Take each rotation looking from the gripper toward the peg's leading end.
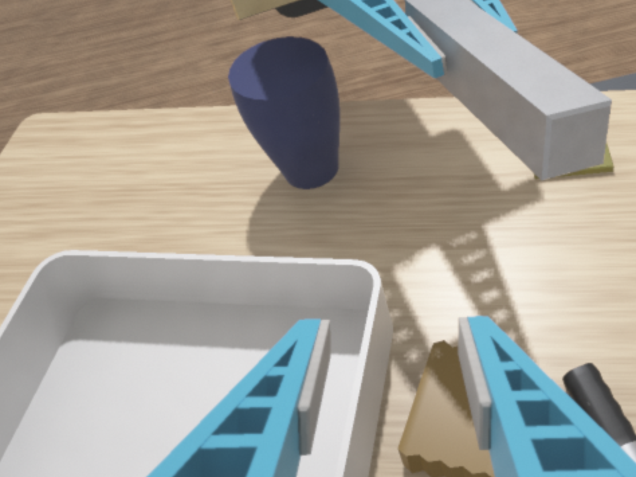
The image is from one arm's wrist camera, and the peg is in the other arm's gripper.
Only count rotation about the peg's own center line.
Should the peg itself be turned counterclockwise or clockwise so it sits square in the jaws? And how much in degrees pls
Clockwise, 9.6°
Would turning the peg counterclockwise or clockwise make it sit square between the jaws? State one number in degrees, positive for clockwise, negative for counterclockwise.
9.6
